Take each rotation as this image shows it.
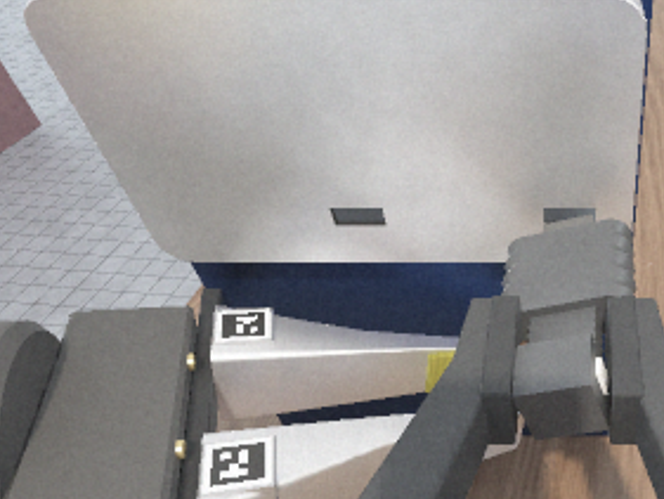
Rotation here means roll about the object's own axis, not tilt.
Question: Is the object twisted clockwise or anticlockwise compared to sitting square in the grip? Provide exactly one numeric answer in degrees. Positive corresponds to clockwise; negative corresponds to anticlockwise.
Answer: -15.6
